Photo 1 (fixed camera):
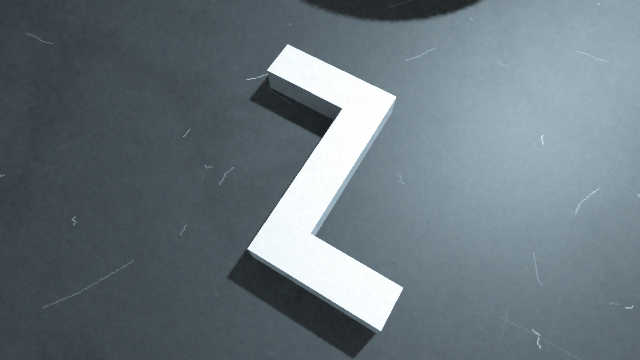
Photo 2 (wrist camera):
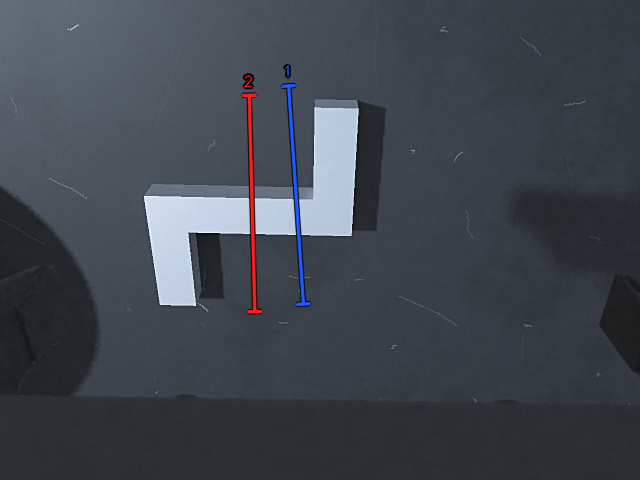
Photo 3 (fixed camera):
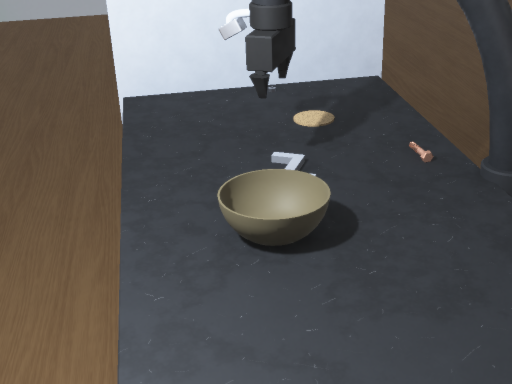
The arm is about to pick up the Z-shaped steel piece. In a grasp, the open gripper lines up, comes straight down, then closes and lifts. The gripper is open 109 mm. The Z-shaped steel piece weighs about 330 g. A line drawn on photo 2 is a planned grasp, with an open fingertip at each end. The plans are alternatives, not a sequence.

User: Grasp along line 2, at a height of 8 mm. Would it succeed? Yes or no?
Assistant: Yes

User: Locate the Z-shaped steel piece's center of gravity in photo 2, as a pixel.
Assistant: [251, 209]

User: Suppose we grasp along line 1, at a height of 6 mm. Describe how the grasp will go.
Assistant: It's held firmly, and lifts cleanly.
